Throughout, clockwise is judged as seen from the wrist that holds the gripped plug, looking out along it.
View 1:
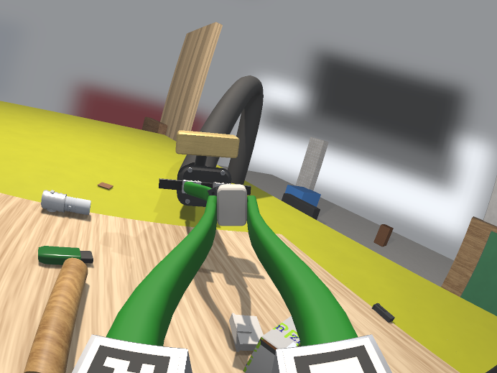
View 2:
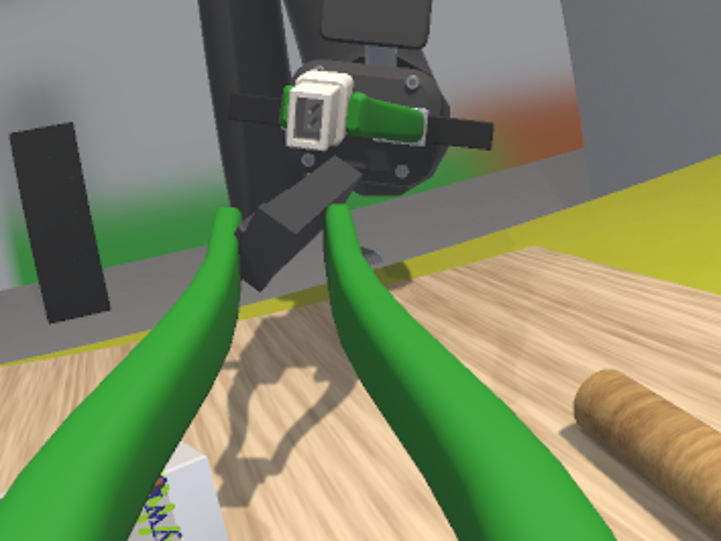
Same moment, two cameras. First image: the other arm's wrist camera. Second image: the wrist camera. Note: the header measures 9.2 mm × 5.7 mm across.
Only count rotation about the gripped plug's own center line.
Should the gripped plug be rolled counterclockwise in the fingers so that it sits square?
yes
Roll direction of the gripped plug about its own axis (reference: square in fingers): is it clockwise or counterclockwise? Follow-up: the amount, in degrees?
clockwise, 30.3°
